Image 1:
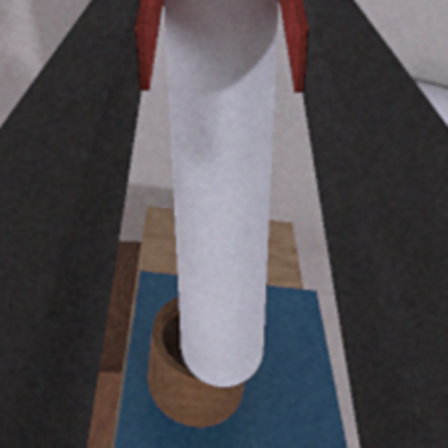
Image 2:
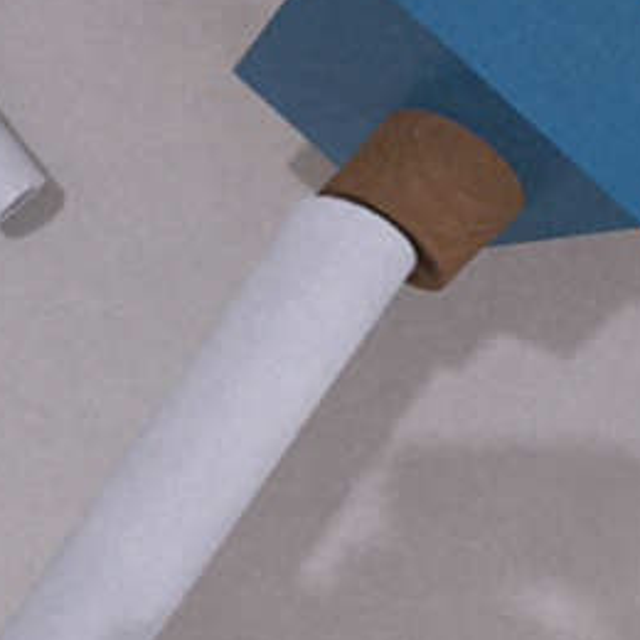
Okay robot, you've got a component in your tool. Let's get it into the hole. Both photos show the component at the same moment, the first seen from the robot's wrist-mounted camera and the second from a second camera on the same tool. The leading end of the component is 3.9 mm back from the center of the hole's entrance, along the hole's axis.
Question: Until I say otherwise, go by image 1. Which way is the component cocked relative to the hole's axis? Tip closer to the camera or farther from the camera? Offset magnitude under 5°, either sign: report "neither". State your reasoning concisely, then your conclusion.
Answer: If it were straight, the component would be seen about 42° from end-on
It's seen about 32° from end-on
Its tail end leans 42 - 32 = 10° closer to the camera, so its tip points farther from the camera
=> farther
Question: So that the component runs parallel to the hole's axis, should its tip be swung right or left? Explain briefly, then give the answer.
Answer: Tip at [222, 344]
50 mm back along its center line: [221, 201]
If it were straight, that would be at [247, 177]
The difference has a component of 22.1 px left
At about 4.58 px/mm, that's 22.1 / 4.58 = 4.8 mm
Its tail end leans asin(4.8 / 50) = 6° that way, so its tip points right
=> left
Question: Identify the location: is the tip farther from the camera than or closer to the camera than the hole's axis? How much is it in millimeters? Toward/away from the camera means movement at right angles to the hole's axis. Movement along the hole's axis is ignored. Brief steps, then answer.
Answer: Image 1: tip at [222, 344], hole at [201, 333]
Image 2: tip at [353, 236], hole at [378, 240]
Let g be the gap along the axis, d the offset away from image 1's camera, and s the offset to the right in image 1
s ≈ 5.5 mm
In image 1 it looks -1.4 mm out along the axis: 0.67 g + 0.74 d - 0.02 s = -1.4
In image 2 it looks 1.8 mm out along the axis: 0.96 g + 0.27 d - 0.1 s = 1.8
Solving: g = 3.9 mm, d = -5.3 mm
=> closer, 5.3 mm
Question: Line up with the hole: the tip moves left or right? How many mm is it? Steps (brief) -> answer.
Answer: Tip at [222, 344], hole at [201, 333]
Gap along the axis ≈ 3.9 mm
Pushed straight in, it lands at [220, 355]
Its miss has a component of 21.6 px right
Scale that way ≈ 3.92 px/mm
Offset = 21.6 / 3.92 = 5.5 mm
=> left, 5.5 mm
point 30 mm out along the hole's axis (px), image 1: [214, 241]
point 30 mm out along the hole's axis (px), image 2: [251, 372]
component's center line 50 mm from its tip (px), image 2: [177, 489]
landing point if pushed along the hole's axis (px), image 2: [371, 217]
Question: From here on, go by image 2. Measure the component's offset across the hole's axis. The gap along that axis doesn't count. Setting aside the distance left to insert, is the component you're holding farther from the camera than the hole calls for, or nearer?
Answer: Nearer
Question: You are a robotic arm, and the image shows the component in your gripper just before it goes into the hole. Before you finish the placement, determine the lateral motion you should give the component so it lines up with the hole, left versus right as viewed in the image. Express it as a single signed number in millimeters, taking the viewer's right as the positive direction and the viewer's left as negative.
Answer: +3.4 mm
